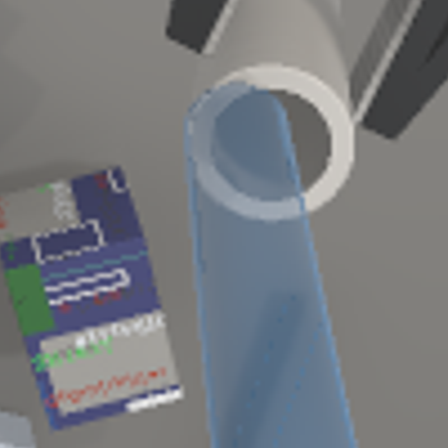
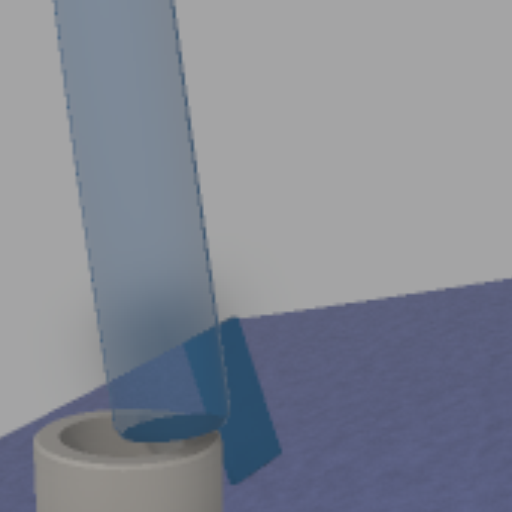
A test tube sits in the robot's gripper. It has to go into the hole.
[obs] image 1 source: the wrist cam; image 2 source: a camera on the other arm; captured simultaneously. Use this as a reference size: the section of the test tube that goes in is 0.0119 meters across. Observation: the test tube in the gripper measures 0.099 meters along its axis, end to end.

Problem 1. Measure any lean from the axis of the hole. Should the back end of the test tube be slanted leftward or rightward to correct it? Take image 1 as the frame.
It should be slanted leftward.
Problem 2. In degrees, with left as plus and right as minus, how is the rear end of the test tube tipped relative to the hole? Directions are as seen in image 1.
-5.5°
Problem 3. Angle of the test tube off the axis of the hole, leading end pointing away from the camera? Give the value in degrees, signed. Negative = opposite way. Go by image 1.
-6.5
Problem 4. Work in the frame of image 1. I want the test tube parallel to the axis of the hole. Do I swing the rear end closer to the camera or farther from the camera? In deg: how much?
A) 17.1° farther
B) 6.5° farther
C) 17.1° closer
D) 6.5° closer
D
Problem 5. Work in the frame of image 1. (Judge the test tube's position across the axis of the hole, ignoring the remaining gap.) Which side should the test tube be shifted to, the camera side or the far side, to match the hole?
The far side, 2 mm.
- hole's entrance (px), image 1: (270, 145)
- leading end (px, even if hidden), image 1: (235, 126)
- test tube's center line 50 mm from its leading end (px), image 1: (275, 397)
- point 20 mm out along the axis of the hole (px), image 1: (269, 218)
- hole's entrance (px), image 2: (127, 434)
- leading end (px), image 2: (173, 427)
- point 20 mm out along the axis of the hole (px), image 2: (123, 240)
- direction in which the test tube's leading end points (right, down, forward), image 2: [0.14, 0.99, 0.01]
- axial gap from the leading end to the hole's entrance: 1 mm
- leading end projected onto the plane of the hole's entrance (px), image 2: (173, 436)
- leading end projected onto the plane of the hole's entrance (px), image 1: (235, 123)
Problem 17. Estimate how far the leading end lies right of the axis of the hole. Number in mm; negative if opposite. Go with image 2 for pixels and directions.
5
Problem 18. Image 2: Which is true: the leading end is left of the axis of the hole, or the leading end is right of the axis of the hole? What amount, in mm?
right, 5 mm
